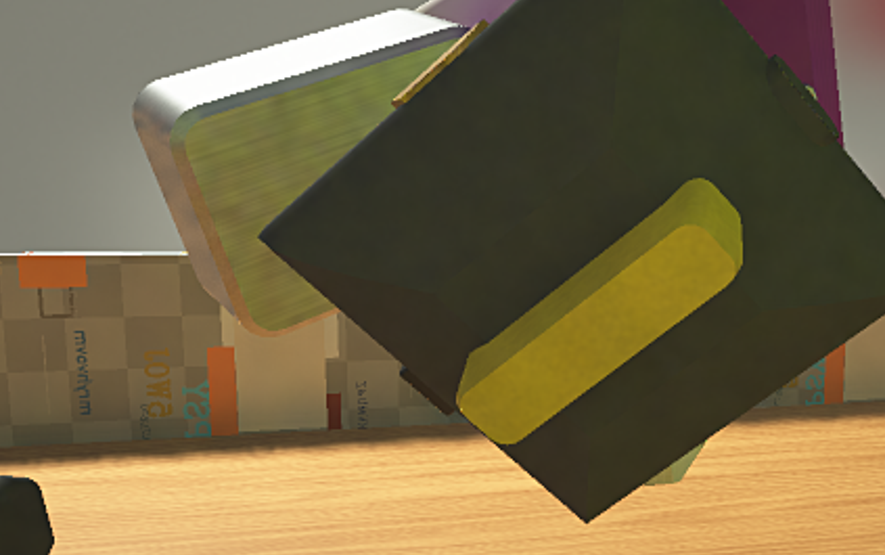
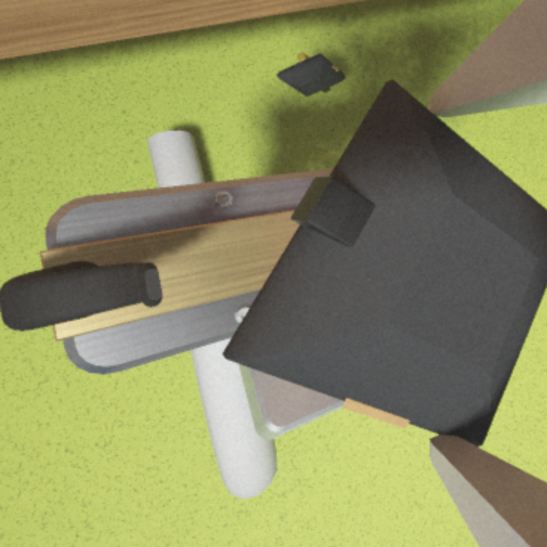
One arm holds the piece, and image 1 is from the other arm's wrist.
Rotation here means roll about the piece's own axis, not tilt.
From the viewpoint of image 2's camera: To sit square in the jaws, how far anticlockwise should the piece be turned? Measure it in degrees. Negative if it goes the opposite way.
32
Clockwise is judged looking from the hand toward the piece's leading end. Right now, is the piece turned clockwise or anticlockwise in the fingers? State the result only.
clockwise
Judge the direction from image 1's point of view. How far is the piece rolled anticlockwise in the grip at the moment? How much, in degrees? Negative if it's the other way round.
32
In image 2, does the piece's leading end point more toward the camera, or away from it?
away
